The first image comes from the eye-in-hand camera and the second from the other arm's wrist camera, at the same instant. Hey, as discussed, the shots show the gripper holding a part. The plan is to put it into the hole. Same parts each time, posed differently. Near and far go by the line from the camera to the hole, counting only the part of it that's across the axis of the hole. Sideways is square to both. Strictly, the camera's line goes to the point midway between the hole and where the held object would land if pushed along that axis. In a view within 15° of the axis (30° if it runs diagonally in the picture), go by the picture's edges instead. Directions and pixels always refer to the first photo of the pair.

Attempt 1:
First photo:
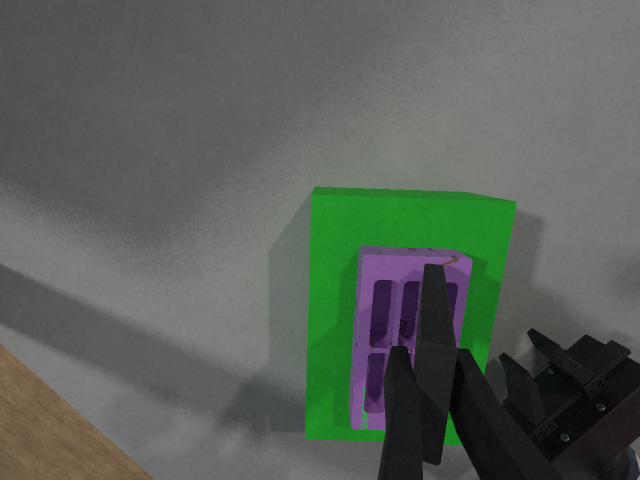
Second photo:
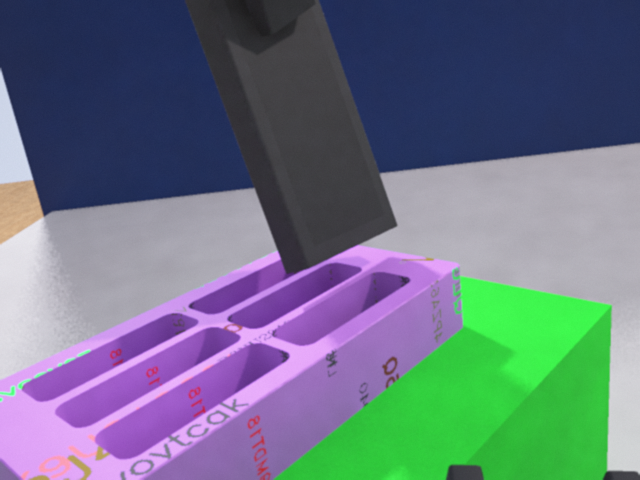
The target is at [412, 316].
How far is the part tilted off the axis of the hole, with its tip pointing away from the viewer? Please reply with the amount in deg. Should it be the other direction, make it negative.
13
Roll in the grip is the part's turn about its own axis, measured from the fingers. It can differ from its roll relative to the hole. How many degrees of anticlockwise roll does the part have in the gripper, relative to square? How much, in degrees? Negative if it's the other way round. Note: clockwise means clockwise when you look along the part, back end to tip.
0
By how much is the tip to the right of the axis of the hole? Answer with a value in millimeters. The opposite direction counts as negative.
14.4
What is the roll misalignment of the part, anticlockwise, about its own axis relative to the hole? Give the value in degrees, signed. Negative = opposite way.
0
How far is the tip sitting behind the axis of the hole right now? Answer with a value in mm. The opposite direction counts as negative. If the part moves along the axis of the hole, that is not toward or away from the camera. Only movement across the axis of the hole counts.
-9.4

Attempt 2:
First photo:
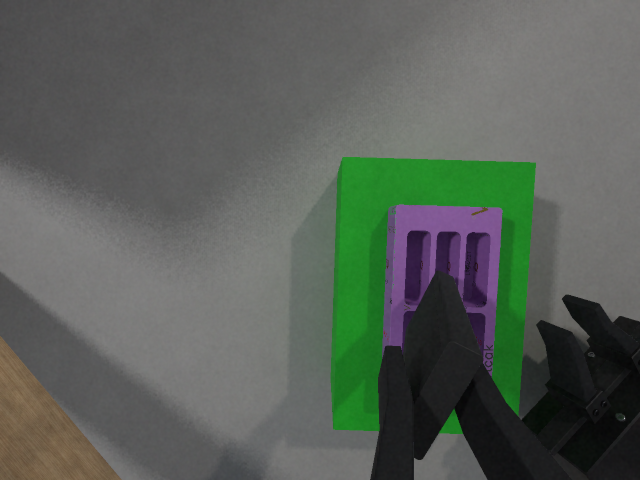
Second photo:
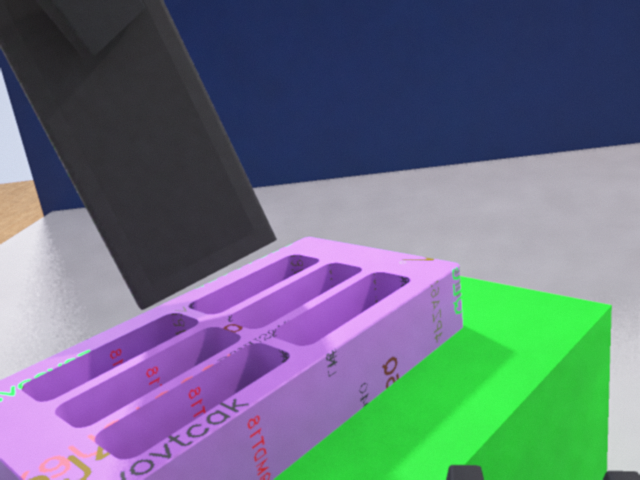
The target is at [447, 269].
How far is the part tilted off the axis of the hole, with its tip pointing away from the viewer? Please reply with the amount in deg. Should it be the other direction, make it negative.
14
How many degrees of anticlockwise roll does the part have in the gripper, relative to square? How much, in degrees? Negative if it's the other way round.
-20
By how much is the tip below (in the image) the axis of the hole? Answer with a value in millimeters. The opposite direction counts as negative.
24.1
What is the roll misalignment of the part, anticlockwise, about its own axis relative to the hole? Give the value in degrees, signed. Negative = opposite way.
-21
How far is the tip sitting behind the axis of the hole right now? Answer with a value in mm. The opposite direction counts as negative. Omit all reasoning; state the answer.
-3.7

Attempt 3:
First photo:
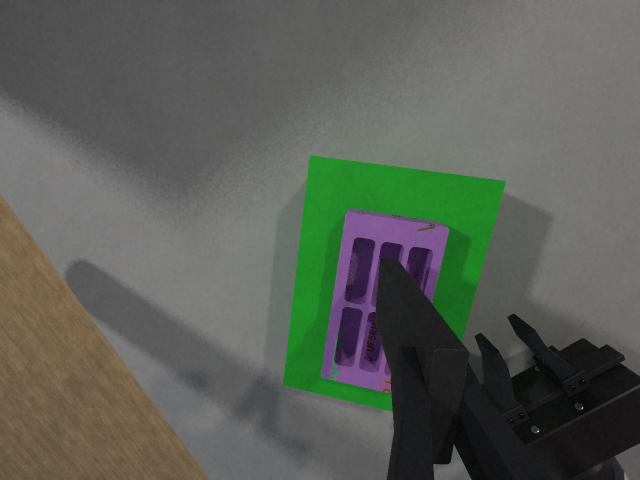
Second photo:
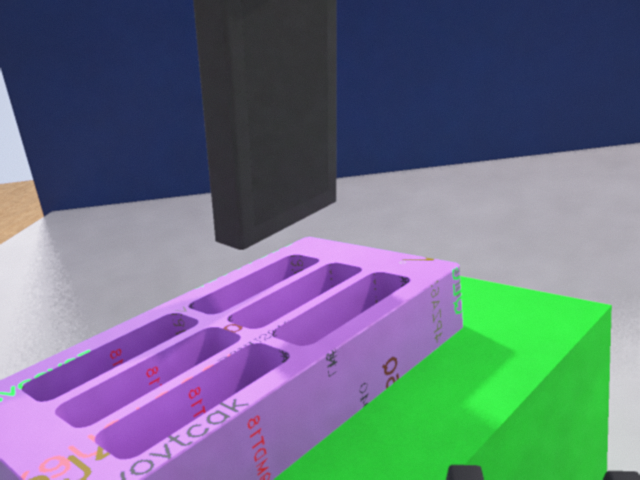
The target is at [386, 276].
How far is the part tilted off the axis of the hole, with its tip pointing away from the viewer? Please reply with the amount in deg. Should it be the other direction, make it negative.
-2
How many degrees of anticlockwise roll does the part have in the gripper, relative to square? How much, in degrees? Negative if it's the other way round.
0
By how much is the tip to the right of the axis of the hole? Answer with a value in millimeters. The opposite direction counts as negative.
-1.6
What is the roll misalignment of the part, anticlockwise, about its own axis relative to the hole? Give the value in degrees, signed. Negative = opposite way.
6
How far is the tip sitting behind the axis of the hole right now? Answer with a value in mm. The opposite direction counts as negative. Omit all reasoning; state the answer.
1.2

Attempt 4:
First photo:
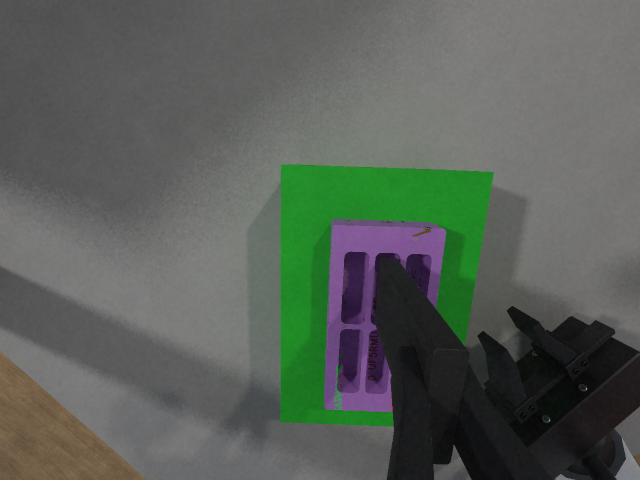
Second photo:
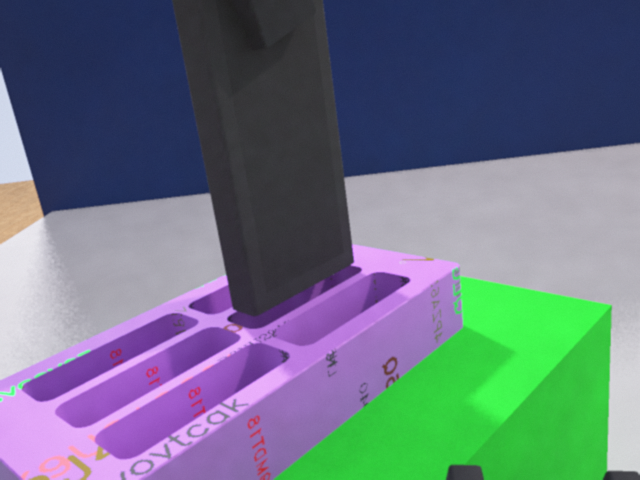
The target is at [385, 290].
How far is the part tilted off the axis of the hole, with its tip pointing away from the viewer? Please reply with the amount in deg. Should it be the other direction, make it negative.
0
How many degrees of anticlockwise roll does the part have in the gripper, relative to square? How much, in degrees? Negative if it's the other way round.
0
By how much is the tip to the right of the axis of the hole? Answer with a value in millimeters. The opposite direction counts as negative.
0.0
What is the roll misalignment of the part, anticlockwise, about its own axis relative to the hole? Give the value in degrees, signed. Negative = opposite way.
0
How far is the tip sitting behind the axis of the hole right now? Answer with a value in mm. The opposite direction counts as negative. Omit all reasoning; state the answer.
0.0
